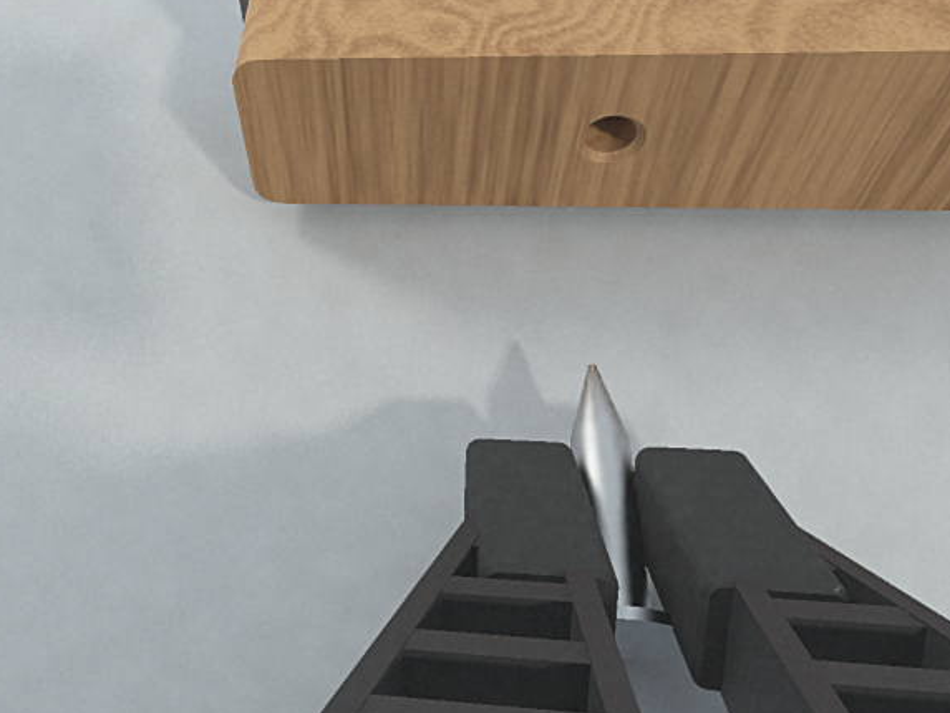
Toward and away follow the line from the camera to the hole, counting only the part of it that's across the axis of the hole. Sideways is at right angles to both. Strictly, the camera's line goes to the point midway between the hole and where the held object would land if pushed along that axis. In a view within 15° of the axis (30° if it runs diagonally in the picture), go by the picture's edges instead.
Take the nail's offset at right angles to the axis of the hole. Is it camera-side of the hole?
No.
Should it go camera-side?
Yes.
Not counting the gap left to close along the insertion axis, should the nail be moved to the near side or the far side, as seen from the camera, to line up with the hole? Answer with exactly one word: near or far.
near
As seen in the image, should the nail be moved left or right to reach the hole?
Right
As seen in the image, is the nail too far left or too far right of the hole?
Too far left
